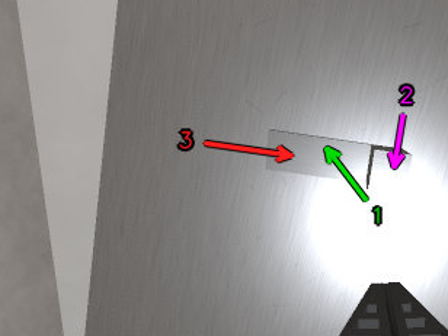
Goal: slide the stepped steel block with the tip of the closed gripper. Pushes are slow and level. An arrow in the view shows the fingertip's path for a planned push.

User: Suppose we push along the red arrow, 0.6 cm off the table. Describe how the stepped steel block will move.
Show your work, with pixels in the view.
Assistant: The push goes from (205, 143) to (290, 155).
In the view, it goes mostly right.
The center of mass is at (359, 164).
The push's line passes through the center of mass.
Pushing right, through the center of mass, slides it with almost no turn.
Answer: It slides along with almost no turn.
